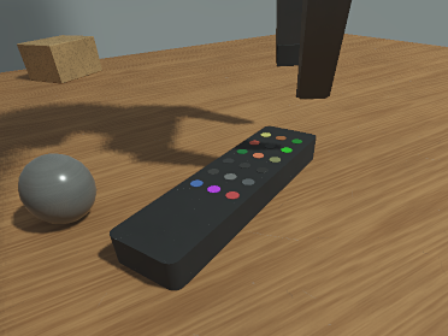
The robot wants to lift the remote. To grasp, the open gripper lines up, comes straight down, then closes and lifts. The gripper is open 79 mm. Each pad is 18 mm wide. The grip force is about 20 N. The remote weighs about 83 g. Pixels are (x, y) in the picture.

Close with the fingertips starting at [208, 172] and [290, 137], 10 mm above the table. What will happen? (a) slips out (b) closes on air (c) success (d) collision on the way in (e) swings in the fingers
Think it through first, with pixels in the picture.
Way in: a finger hits the remote at [216, 168].
Answer: d
